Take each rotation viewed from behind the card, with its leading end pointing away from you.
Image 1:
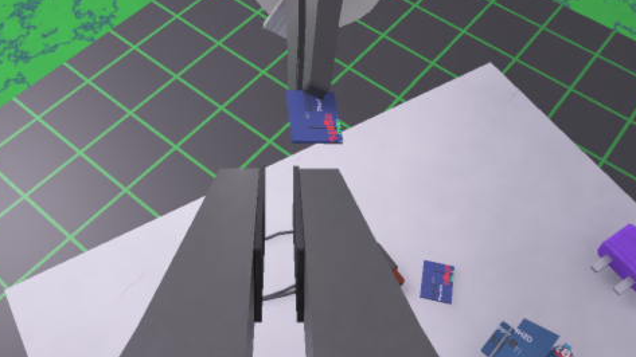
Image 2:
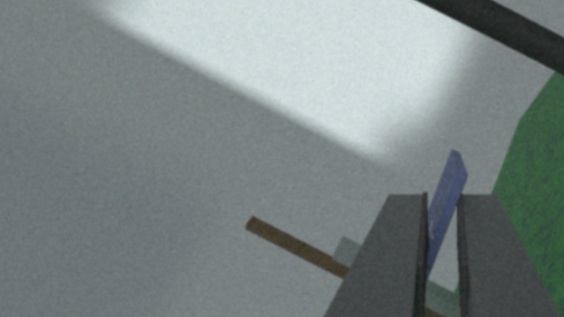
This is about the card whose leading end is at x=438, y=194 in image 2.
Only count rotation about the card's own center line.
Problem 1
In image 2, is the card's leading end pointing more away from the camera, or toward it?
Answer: Away
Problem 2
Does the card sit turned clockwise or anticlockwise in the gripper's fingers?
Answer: Clockwise
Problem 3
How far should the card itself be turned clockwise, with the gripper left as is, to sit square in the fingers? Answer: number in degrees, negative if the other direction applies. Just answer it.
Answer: -21
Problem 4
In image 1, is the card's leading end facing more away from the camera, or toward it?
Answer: Toward
